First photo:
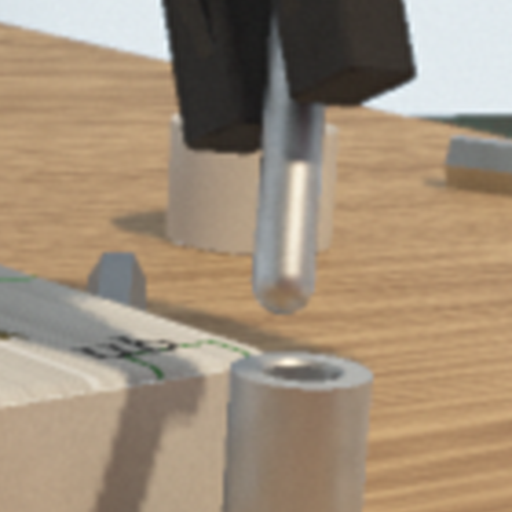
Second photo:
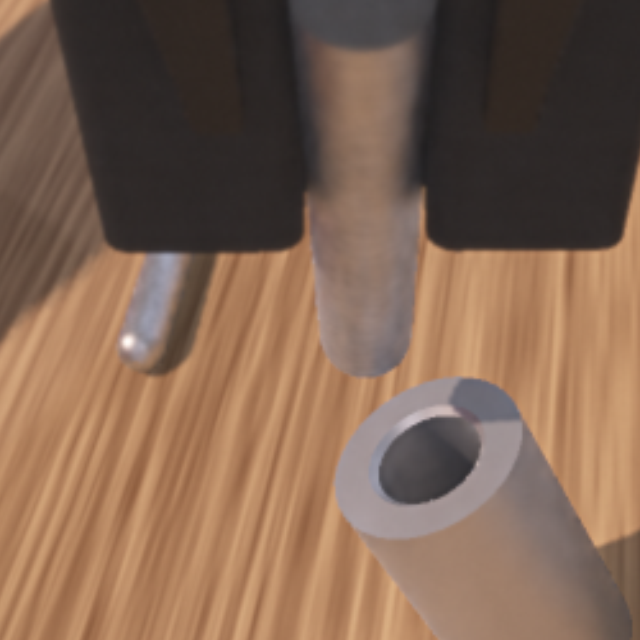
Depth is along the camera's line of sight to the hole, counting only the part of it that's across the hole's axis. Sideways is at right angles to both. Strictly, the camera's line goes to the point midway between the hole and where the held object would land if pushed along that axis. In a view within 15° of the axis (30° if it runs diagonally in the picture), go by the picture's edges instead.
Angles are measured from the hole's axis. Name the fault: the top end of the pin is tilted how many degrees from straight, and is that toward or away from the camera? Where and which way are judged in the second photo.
32 degrees toward the camera
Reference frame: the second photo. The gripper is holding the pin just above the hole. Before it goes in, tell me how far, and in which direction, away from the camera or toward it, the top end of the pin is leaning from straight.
32 degrees, toward the camera
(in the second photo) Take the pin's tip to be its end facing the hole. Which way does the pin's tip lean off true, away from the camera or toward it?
Away
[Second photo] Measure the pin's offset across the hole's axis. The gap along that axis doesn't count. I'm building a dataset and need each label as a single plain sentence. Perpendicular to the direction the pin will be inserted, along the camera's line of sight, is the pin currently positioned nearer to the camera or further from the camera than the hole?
It is positioned further from the camera.
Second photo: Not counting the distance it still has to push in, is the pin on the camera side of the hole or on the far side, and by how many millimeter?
On the far side, 4.8 mm.
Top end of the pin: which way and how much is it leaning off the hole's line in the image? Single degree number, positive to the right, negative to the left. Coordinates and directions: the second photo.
13°
